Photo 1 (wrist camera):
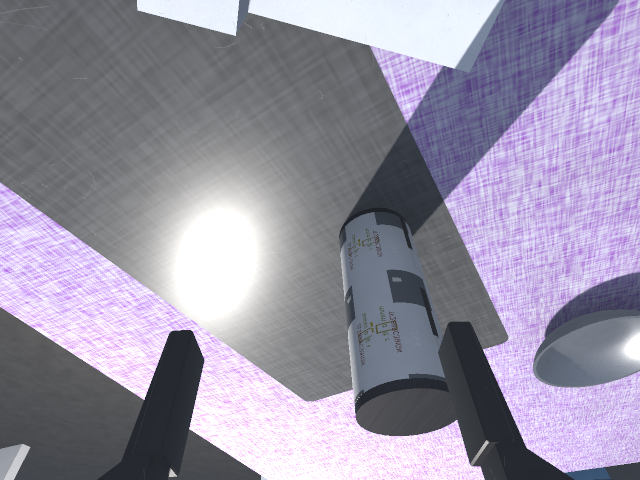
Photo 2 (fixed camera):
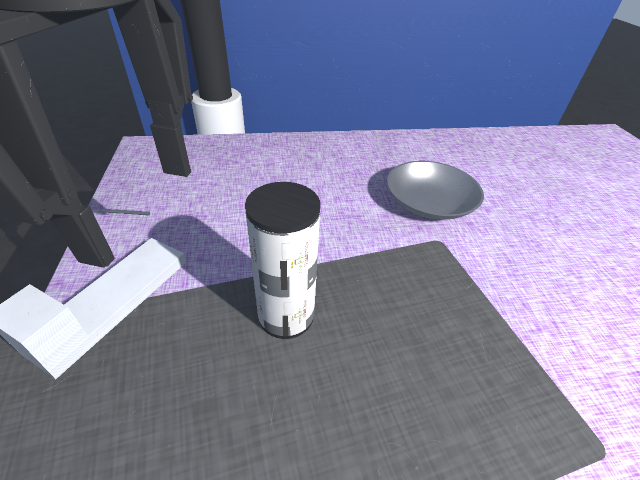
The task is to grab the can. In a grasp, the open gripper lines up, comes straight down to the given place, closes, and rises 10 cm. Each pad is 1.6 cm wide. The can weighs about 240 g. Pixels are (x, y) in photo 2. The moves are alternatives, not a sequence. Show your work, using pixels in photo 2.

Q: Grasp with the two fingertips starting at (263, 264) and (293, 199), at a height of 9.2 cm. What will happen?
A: Way in: a finger hits the can at (272, 225).
Answer: A finger hits the can on the way in.

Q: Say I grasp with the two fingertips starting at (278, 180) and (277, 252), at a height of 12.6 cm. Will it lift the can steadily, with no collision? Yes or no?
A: Way in: clear.
The fingers overlap it by 0.8 cm from their tips.
Width at the pads: 5.2 cm
Once gripped, the pads press on it head-on.
Weight: about 240 g
Center of mass: (284, 267), 0.4 cm horizontally from the middle of where it's gripped
The pads can hold that.
Answer: Yes

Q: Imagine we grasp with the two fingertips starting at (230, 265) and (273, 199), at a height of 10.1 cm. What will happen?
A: Way in: clear.
The fingers overlap it by 3.3 cm from their tips.
They meet a corner or a slope.
That's too steep for friction to hold.
Answer: It slips out as the fingers close.

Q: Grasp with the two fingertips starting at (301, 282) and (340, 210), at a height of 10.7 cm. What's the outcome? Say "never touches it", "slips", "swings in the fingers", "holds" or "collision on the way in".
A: Way in: clear.
The fingers overlap it by 2.7 cm from their tips.
They meet a corner or a slope.
That's too steep for friction to hold.
Answer: slips

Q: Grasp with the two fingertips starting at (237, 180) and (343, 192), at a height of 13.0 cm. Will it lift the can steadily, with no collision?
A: Way in: clear.
The fingers overlap it by 0.4 cm from their tips.
They meet a corner or a slope.
That's too steep for friction to hold.
Answer: No
